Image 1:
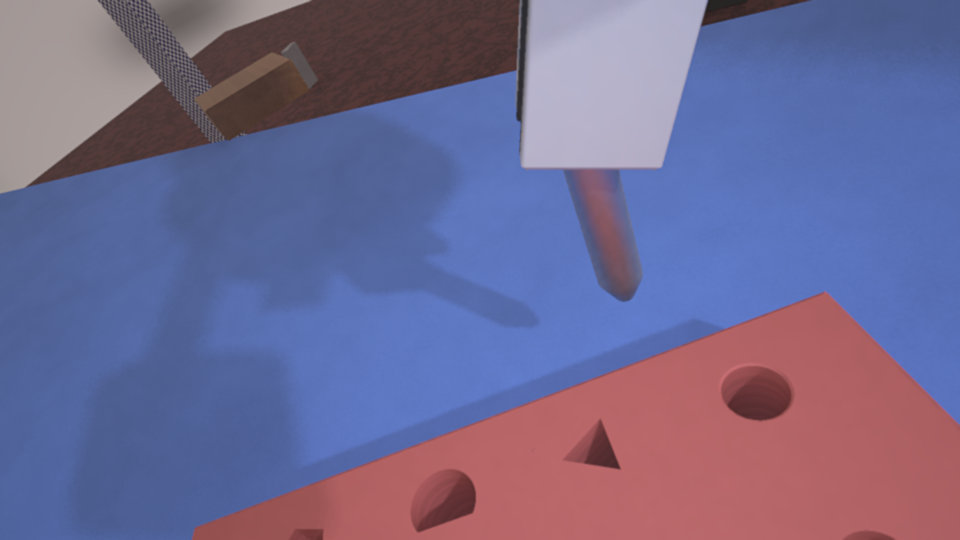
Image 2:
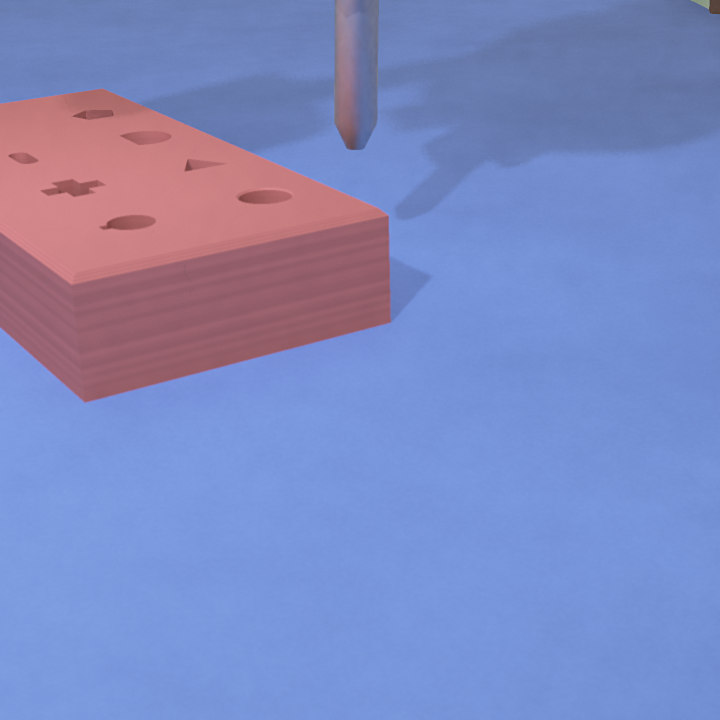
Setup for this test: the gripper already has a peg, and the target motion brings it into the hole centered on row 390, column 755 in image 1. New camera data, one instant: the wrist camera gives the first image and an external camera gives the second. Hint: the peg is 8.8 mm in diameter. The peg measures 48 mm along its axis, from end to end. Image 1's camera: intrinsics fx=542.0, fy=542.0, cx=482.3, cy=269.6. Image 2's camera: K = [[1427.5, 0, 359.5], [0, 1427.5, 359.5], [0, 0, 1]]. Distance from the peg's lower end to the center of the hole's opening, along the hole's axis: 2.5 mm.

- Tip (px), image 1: (625, 294)
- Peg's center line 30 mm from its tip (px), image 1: (591, 171)
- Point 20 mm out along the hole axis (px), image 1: (750, 311)
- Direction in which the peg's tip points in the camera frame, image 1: [0.35, 0.71, 0.61]
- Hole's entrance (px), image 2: (265, 195)
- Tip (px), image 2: (355, 147)
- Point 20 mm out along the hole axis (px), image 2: (259, 91)
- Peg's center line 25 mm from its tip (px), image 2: (356, 24)
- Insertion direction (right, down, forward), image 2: [0.02, 0.92, 0.39]
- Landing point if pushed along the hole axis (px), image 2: (355, 159)
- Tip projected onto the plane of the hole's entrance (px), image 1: (627, 303)
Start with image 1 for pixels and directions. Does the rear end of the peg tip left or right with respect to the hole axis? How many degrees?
0°
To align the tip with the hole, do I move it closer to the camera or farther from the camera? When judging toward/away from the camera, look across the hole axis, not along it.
Closer
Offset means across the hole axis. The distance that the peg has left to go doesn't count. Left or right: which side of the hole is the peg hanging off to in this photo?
left
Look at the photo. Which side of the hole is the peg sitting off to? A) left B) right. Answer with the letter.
A
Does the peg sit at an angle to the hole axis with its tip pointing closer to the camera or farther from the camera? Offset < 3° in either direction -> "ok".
ok
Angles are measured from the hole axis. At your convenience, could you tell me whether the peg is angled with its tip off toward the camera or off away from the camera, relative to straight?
Toward
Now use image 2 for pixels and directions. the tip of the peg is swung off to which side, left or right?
left
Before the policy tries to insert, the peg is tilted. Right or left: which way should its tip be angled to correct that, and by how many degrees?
Right, 2 degrees
